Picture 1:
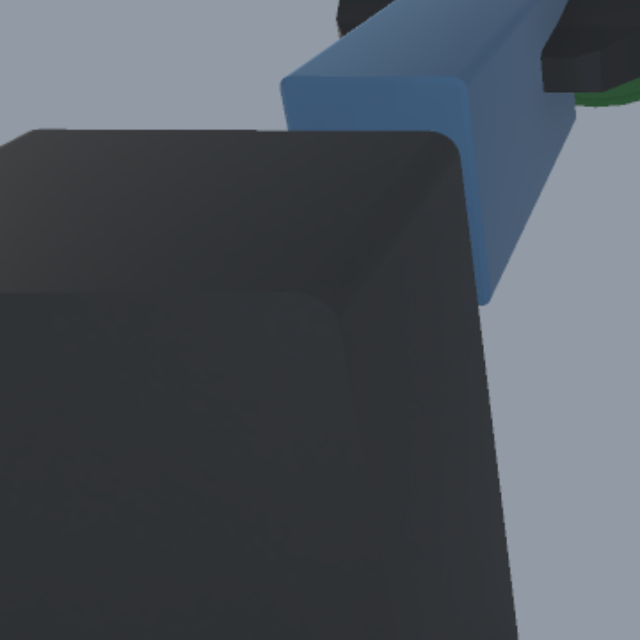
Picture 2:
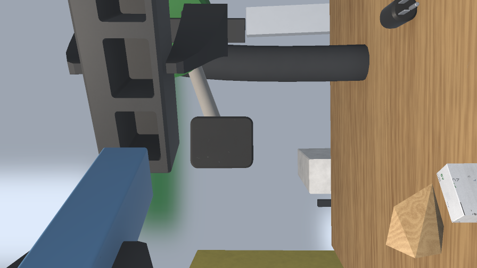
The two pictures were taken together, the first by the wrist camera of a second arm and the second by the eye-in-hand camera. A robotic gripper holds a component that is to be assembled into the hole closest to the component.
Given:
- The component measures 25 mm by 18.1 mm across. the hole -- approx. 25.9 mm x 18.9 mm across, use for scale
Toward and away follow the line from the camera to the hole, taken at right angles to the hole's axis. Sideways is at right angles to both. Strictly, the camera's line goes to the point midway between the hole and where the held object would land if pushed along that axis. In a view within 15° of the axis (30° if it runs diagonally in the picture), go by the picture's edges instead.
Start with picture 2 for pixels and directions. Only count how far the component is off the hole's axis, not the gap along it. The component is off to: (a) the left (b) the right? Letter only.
b
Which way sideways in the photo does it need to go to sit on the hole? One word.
left
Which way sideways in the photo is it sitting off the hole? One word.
right
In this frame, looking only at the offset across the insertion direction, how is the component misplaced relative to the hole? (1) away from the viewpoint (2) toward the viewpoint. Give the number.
1
